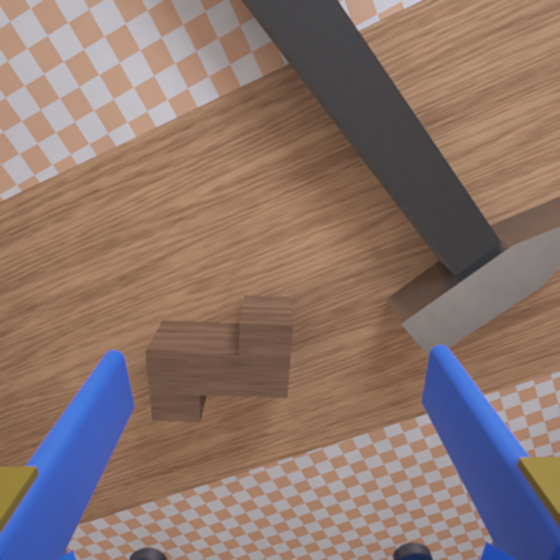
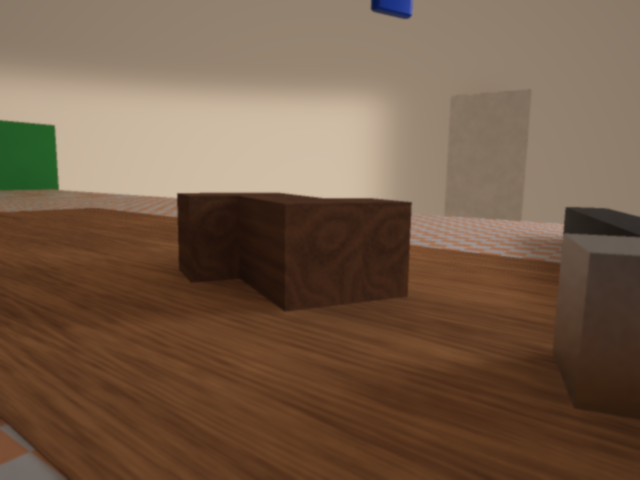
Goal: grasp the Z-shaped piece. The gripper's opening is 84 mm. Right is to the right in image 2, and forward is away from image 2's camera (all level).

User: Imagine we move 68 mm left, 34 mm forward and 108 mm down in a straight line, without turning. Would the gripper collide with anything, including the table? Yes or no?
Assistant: Yes
